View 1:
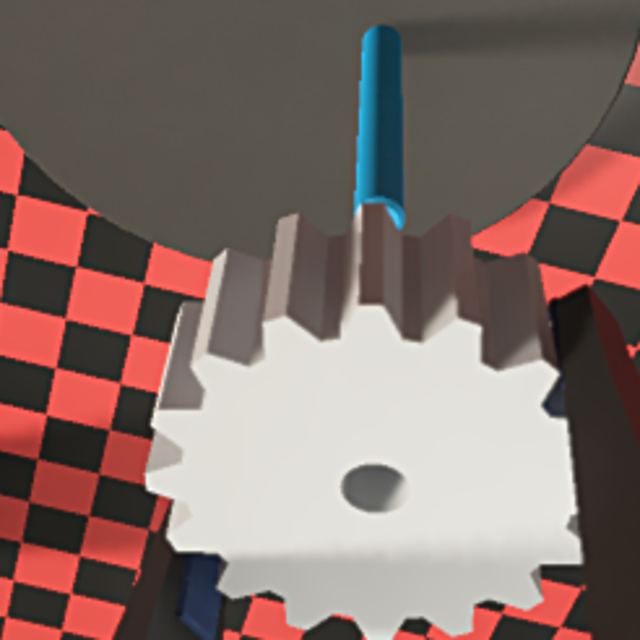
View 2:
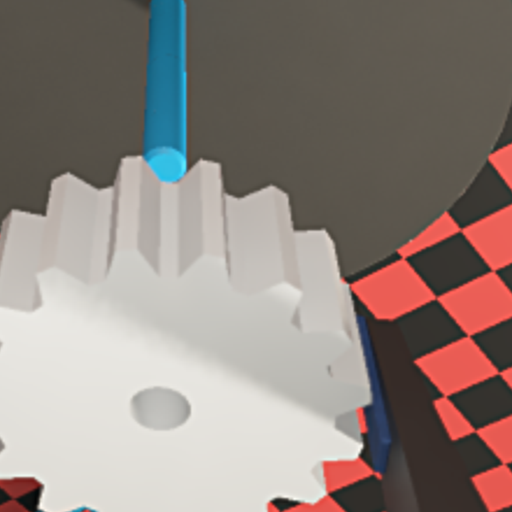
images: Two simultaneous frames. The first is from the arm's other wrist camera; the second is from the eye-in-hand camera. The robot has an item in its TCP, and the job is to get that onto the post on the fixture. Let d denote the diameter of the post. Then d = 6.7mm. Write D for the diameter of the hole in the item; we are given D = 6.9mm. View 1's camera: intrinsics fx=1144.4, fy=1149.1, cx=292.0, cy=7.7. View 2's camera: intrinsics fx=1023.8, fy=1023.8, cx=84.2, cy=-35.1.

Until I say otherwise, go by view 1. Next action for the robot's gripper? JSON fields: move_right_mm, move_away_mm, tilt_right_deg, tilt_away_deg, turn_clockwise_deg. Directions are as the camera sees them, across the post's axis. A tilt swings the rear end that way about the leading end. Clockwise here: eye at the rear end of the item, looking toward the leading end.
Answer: {"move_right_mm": 0.0, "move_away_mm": 0.0, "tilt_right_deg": 0, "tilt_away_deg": 0, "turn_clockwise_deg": 0}
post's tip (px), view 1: [379, 221]
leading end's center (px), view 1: [377, 373]
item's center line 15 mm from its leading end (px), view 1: [375, 484]
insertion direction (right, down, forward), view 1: [0.08, -0.44, 0.89]
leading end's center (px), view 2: [161, 305]
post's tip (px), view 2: [164, 168]
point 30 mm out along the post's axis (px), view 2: [161, 319]
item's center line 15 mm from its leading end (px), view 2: [159, 405]
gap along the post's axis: 27.6 mm
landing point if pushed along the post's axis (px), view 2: [164, 168]
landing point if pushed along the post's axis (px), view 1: [379, 221]
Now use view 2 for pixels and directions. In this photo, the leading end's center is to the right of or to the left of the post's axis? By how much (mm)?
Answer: 0.0 mm
